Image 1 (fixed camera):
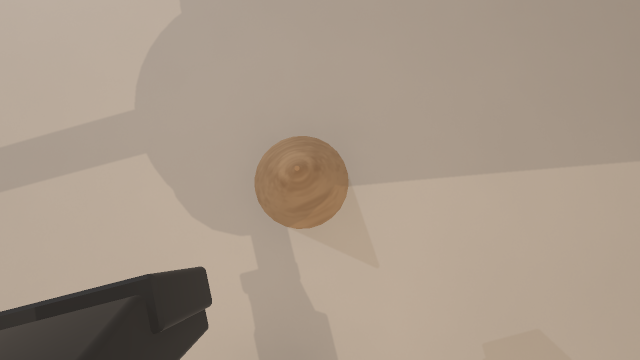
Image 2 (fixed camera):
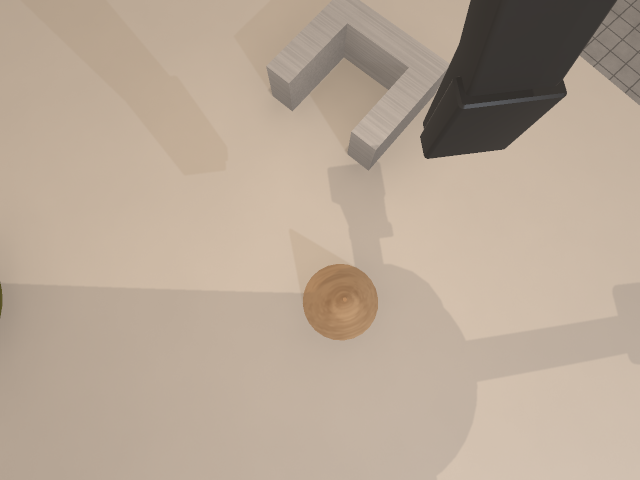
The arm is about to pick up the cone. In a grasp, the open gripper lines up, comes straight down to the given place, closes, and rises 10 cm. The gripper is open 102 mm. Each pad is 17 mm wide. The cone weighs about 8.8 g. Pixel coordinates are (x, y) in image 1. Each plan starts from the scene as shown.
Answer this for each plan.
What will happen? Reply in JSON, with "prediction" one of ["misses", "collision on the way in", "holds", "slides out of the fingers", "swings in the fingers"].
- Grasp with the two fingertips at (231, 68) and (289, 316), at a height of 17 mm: {"prediction": "slides out of the fingers"}
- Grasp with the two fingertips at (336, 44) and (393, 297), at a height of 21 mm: {"prediction": "misses"}
